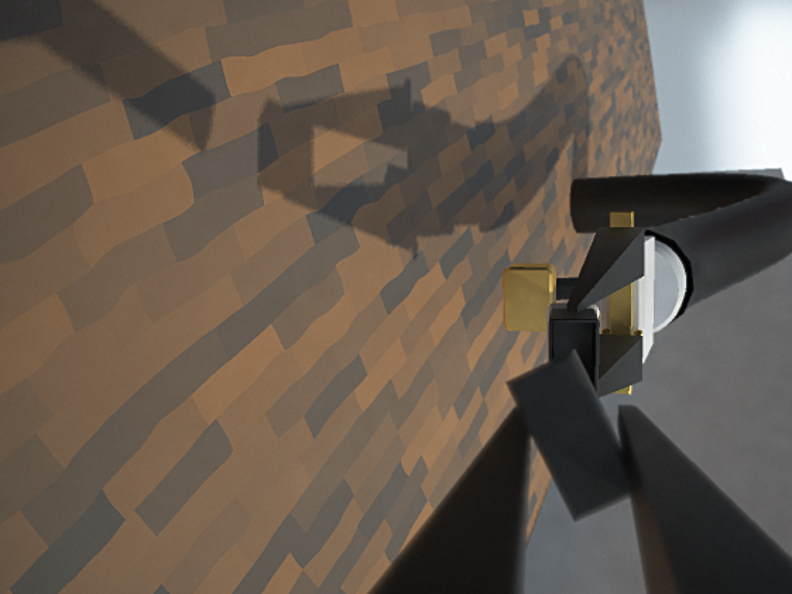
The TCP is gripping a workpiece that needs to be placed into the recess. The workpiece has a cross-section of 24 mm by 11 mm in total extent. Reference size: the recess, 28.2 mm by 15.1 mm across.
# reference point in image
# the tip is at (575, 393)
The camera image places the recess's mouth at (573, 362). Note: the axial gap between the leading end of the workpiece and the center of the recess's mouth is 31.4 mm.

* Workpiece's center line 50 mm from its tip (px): (575, 412)
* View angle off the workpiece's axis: 5 deg
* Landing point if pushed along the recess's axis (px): (573, 368)
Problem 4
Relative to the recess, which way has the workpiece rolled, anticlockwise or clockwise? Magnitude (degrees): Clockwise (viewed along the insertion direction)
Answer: Anticlockwise, 26 deg
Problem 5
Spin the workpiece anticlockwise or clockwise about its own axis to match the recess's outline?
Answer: Clockwise
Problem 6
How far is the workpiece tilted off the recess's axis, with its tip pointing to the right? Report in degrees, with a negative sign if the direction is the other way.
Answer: +2
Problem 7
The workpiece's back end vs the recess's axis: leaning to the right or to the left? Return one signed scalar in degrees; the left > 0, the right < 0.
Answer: +2
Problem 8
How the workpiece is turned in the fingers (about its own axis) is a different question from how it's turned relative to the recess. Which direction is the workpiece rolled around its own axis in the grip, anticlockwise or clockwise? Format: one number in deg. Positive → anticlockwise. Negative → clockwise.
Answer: +26
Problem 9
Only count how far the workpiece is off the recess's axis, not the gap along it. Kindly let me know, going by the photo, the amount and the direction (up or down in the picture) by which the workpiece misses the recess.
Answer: Down, 2.1 mm
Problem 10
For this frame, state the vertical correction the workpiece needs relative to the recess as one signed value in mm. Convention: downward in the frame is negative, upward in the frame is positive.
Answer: +2.1 mm
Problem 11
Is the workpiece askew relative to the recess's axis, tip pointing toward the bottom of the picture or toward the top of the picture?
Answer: Down
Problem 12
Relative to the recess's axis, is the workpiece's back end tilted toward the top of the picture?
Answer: Yes
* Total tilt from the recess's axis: 12 deg
